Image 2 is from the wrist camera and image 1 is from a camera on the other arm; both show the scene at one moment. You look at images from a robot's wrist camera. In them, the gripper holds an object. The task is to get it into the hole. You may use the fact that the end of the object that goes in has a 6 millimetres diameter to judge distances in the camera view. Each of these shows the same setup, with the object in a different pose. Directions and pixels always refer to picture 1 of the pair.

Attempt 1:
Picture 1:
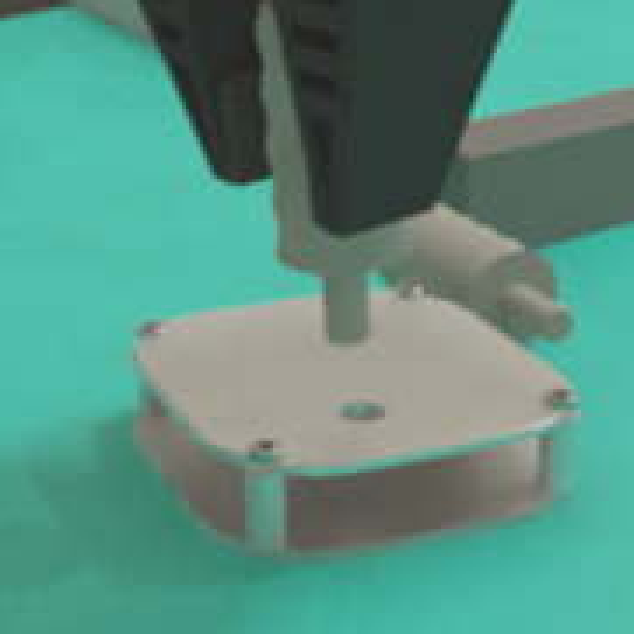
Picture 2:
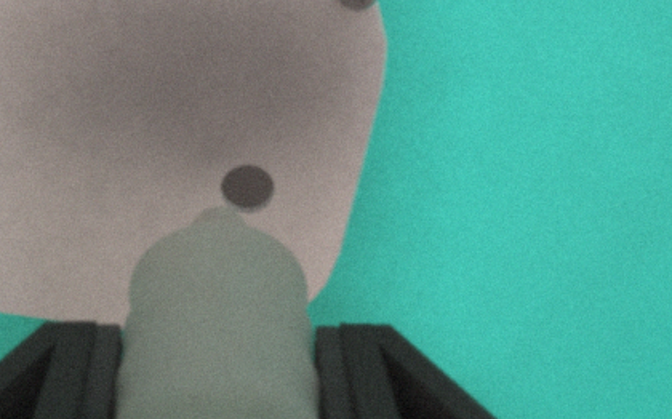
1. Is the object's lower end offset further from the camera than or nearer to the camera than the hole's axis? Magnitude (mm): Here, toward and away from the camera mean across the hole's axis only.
Further, 3 mm

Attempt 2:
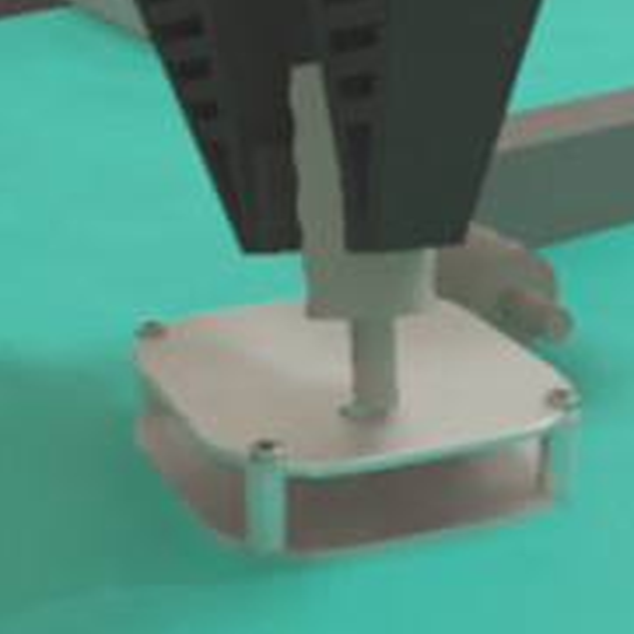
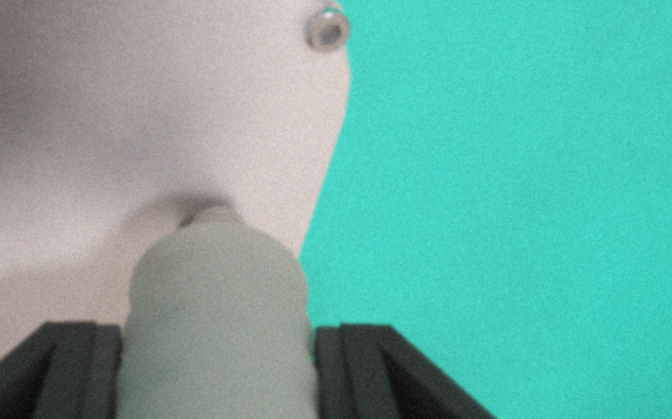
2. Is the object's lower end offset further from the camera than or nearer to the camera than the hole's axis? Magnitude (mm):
Nearer, 1 mm

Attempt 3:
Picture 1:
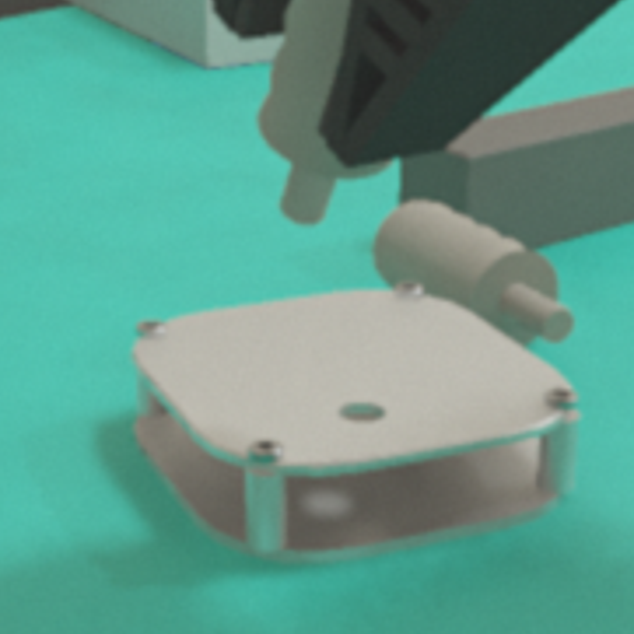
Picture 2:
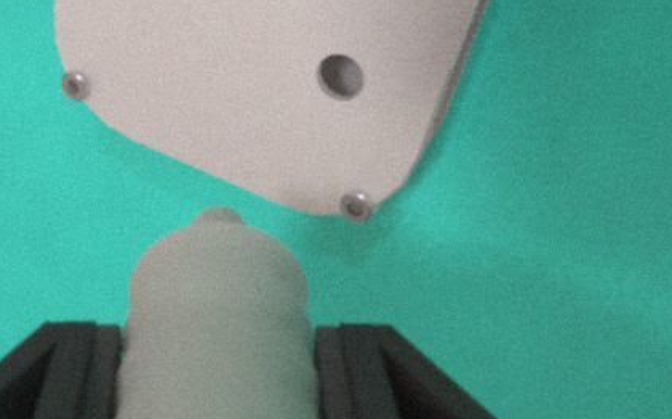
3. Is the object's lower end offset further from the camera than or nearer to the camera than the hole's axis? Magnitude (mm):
Nearer, 1 mm

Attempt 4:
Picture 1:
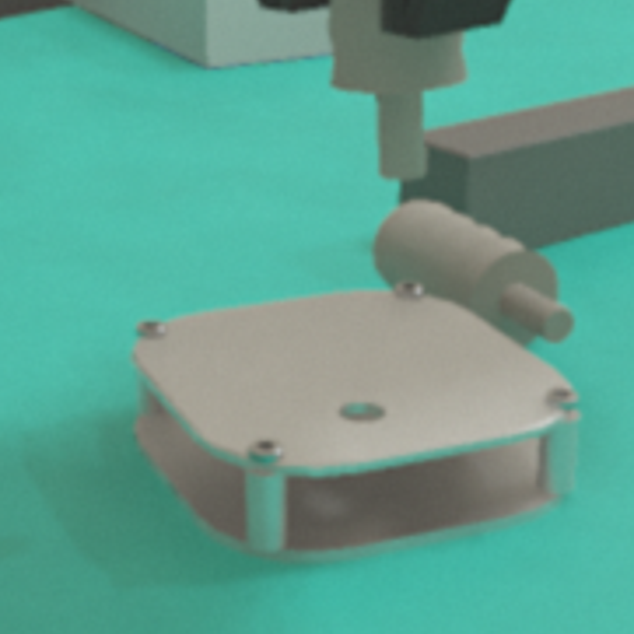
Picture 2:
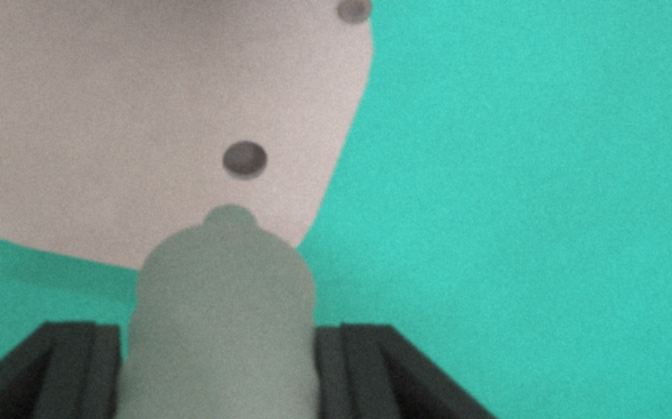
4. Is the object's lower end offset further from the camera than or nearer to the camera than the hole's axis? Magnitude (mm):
Further, 8 mm
